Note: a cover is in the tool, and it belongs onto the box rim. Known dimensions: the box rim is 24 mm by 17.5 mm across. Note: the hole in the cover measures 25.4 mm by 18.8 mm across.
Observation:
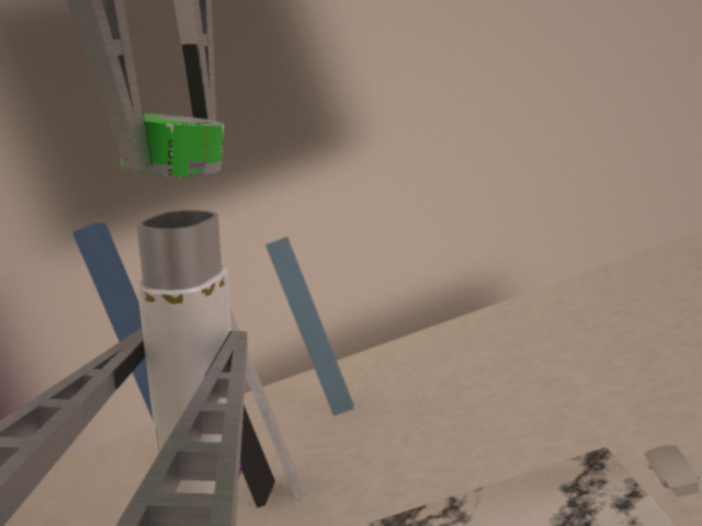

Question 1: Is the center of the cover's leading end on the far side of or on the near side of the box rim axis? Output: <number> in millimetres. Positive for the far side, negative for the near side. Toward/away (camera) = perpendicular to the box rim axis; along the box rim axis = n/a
13
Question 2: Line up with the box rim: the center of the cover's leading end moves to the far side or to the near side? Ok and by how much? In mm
near side, 13 mm
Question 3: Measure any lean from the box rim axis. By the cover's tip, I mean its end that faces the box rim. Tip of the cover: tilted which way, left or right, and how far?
7° to the left
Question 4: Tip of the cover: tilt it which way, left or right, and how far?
7° to the right
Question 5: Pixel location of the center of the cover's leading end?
[173, 167]
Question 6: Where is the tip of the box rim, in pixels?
[179, 219]
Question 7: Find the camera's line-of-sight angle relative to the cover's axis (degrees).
81 degrees
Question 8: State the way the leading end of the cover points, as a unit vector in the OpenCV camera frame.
[-0.12, 0.95, 0.30]
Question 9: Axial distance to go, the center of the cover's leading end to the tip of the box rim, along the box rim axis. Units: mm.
12 mm
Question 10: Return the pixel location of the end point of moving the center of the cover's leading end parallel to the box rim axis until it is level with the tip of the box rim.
[177, 209]
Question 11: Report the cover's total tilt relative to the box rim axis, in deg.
7 degrees
